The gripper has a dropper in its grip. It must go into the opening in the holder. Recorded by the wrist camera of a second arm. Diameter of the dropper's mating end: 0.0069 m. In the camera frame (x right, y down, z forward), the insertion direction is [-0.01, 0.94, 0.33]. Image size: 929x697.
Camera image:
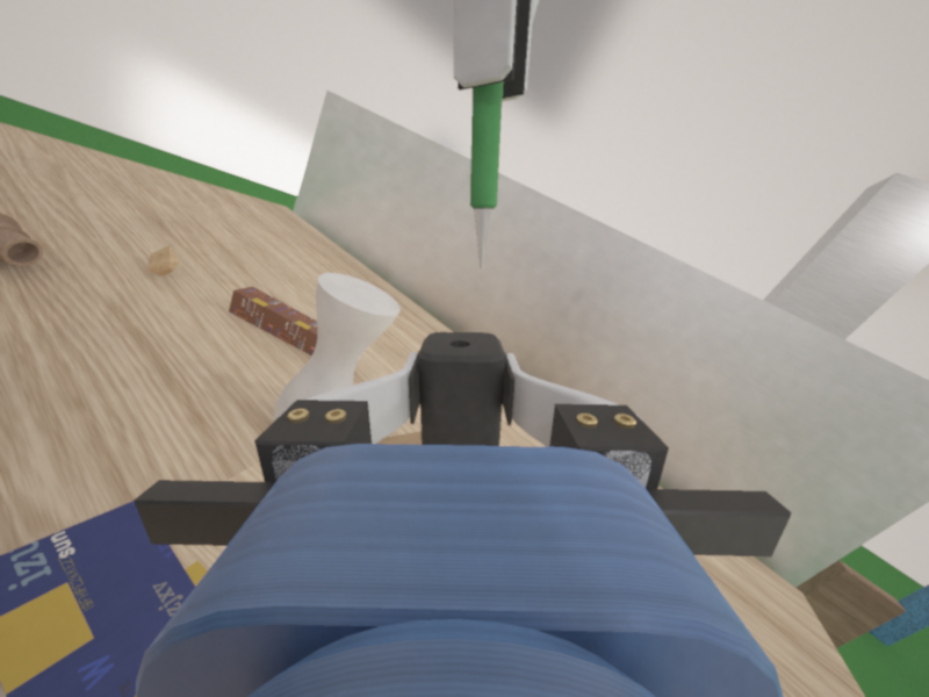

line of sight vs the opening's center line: 71°
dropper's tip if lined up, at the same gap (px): [460, 269]
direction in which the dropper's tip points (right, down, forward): [-0.01, 0.94, 0.35]
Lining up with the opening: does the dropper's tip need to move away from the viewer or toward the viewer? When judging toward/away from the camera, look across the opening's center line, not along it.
toward
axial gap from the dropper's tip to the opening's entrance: 27.4 mm
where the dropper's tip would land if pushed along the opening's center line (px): [479, 337]
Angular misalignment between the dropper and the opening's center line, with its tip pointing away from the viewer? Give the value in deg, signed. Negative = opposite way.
+1
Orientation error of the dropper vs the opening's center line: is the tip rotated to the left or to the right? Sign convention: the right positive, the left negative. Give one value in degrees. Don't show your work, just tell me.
0
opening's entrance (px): [459, 343]
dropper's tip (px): [481, 267]
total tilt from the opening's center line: 1°
